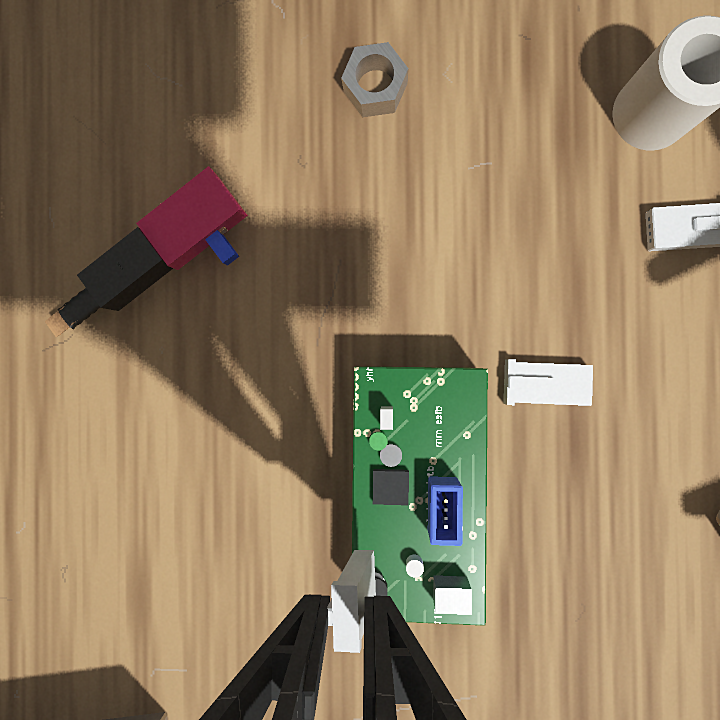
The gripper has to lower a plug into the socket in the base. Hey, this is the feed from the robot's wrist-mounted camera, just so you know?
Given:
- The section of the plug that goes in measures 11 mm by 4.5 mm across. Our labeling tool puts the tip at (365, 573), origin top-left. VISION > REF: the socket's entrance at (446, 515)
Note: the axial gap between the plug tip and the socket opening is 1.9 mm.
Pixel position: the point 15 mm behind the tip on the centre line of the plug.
(353, 601)
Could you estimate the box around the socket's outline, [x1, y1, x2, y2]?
[436, 491, 457, 540]
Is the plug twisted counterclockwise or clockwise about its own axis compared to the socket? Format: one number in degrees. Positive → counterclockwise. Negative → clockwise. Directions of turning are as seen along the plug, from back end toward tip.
3
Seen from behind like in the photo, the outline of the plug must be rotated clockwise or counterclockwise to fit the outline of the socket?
clockwise
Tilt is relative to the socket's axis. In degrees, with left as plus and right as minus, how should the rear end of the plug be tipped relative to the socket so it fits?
-7°
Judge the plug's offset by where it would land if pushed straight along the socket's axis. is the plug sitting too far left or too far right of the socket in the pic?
too far left
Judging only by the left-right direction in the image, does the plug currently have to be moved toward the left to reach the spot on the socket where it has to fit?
No
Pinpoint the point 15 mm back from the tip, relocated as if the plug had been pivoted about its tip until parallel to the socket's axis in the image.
(361, 601)
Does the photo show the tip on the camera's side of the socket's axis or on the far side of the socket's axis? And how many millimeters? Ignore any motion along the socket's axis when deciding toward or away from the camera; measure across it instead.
11.6 mm to the far side
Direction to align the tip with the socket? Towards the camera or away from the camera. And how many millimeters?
11.6 mm towards
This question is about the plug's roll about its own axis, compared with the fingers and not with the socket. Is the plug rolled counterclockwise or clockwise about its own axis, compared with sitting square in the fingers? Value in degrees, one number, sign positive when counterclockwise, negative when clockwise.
3
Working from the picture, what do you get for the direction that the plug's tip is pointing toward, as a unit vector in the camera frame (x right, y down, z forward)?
[0.18, 0.01, 0.98]
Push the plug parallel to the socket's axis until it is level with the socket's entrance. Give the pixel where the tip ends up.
(365, 570)
